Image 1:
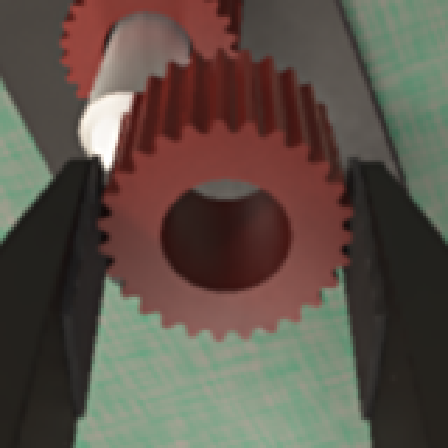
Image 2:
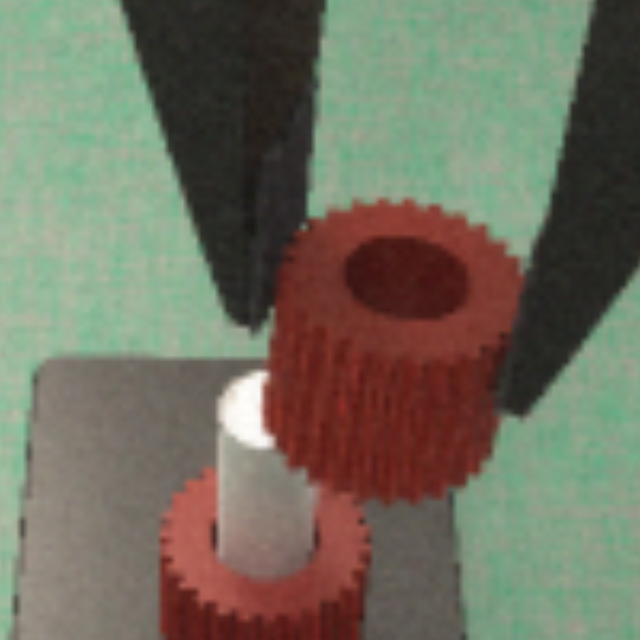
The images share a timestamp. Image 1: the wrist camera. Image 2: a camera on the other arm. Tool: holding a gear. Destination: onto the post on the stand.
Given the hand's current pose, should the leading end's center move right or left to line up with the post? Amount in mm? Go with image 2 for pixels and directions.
left, 13.7 mm

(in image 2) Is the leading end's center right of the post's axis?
yes

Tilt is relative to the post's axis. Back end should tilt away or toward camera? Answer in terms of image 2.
toward

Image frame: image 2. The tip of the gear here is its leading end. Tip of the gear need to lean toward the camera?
No

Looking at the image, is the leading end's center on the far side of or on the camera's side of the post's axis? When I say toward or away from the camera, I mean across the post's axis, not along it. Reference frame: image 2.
camera's side
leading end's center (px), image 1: (225, 150)
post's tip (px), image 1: (124, 142)
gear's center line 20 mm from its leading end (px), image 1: (226, 222)
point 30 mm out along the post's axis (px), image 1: (90, 274)
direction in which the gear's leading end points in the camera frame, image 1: [0.01, -0.32, 0.95]
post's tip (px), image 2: (271, 398)
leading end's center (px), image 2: (377, 420)
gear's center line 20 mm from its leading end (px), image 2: (402, 300)
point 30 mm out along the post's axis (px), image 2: (279, 226)
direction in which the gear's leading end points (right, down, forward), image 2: [-0.08, 0.67, 0.73]
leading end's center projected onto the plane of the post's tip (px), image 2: (376, 428)
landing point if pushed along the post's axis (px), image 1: (226, 143)

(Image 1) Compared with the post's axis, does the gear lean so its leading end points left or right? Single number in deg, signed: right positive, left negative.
-1.7
